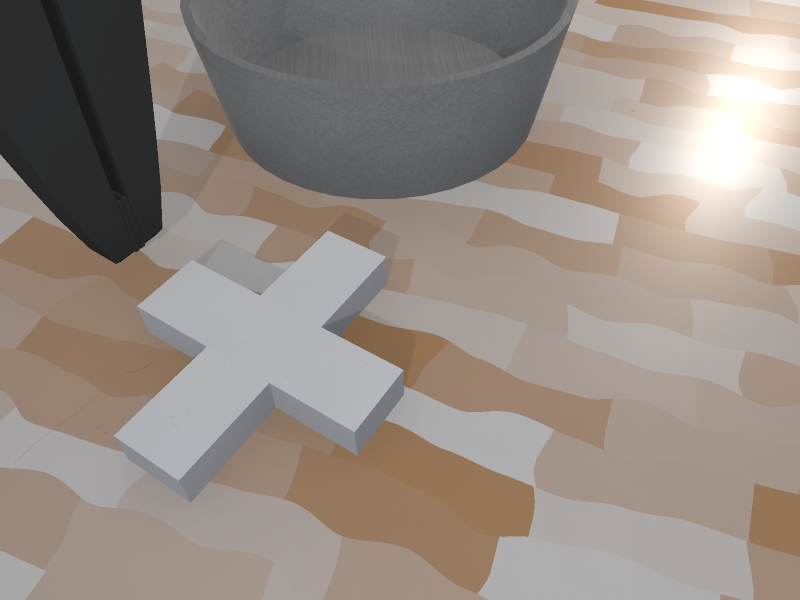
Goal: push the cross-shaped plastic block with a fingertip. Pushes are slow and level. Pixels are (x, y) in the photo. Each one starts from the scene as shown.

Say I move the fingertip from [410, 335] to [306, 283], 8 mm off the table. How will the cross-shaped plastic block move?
It slides, and turns counterclockwise by about 25° (seen from above).

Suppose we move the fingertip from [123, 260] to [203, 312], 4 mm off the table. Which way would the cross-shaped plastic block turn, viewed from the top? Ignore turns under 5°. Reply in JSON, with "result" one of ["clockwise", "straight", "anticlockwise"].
{"result": "straight"}

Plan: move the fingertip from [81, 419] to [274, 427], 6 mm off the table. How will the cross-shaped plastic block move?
It slides, and turns counterclockwise by about 40° (seen from above).

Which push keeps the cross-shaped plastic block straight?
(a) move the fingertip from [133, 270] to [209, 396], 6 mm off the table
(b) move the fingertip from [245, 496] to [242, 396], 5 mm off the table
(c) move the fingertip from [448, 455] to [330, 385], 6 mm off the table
(c)

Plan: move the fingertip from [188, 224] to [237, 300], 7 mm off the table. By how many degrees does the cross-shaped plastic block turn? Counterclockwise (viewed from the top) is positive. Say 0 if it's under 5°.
7
